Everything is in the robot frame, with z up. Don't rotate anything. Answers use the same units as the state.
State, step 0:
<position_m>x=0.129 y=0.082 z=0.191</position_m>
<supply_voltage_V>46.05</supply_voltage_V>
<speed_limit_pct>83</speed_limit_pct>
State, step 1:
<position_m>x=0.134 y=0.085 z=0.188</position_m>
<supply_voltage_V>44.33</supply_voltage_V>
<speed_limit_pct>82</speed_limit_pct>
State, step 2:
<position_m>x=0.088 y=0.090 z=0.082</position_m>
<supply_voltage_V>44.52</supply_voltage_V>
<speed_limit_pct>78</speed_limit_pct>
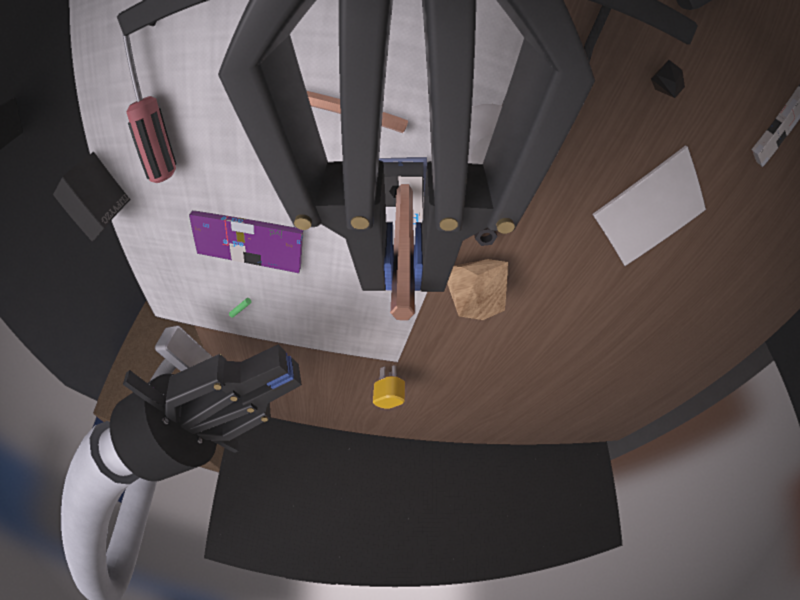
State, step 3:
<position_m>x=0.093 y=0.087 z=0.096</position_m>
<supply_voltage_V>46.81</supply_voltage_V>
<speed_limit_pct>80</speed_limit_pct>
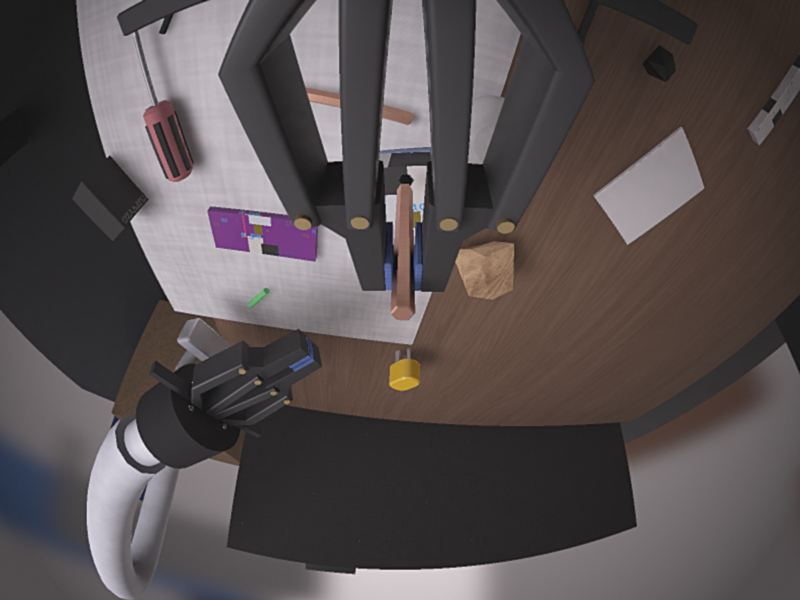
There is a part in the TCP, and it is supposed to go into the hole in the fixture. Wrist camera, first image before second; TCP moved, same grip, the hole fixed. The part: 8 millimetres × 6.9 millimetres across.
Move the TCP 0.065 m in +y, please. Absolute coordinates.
x=0.093 y=0.152 z=0.096
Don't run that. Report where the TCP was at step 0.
x=0.129 y=0.082 z=0.191
